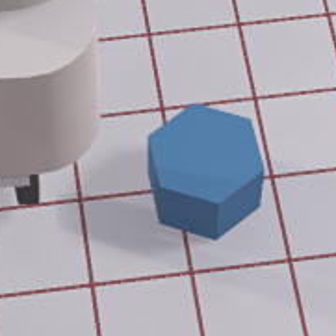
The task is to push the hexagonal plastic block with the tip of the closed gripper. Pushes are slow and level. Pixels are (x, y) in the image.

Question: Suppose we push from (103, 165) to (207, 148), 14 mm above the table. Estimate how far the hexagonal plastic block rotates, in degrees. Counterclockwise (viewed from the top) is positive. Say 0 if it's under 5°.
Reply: -23
